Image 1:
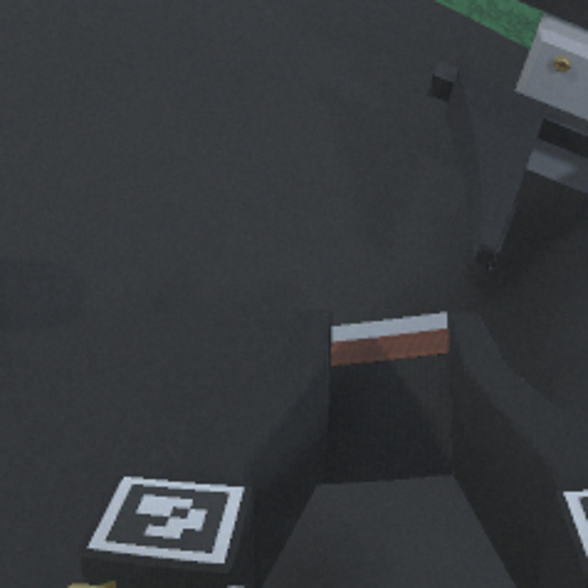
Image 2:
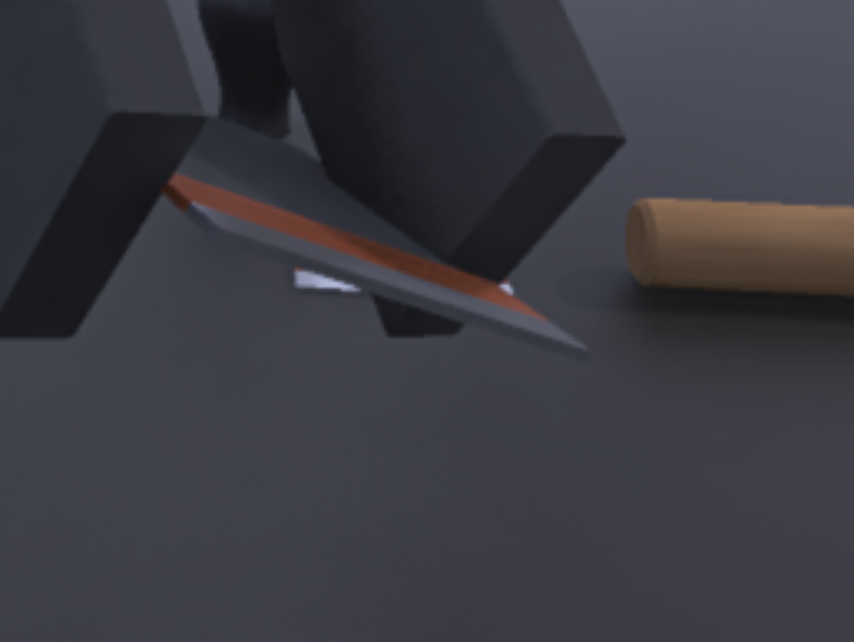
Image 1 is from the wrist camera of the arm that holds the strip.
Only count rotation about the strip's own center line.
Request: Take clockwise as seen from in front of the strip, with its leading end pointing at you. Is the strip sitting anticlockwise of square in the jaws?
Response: No
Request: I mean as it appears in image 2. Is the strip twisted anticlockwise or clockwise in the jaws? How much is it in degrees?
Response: 15.1° clockwise
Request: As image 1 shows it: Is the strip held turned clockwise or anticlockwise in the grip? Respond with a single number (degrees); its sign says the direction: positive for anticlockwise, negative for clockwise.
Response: 15.1
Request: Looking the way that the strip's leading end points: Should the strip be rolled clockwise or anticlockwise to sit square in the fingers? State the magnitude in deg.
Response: 15.1° clockwise
